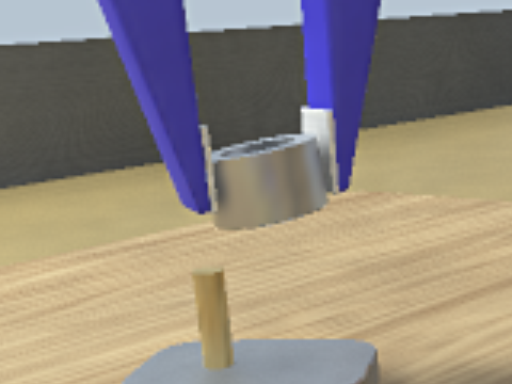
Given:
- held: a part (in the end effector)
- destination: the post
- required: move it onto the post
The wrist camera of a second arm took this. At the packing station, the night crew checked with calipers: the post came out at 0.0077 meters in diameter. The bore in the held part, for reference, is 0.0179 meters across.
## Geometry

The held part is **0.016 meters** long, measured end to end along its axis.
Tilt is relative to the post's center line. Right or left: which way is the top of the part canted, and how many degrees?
Left, 7 degrees

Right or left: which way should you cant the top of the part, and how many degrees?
Right, 7 degrees

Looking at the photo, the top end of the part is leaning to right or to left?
left

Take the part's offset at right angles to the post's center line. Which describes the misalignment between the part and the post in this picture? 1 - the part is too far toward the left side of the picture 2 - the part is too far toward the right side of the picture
2

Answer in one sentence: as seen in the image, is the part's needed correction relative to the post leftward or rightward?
Its needed correction is leftward.

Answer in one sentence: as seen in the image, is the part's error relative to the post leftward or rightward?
Its error is rightward.
